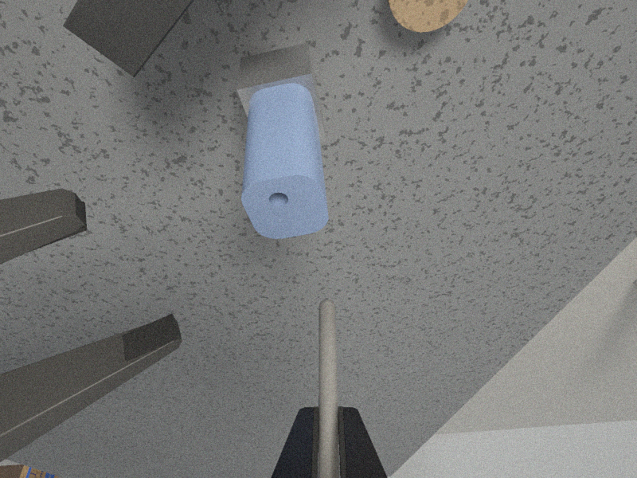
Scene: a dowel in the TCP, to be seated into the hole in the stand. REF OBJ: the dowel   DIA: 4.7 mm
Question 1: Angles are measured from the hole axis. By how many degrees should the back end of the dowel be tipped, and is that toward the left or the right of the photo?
4°, toward the right.
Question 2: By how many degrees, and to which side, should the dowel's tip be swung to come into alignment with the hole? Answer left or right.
4 degrees, left
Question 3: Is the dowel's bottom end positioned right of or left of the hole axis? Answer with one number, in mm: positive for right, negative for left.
13
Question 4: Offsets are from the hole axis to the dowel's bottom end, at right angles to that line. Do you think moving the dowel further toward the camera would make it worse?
No
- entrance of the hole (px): (278, 199)
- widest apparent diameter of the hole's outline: 19 px
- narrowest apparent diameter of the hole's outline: 14 px
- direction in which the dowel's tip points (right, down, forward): [0.00, -0.79, 0.61]
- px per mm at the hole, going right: 3.3
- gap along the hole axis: 27 mm
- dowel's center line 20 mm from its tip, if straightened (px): (333, 368)
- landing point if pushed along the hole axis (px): (320, 228)
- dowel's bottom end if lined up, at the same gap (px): (279, 274)
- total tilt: 4 degrees
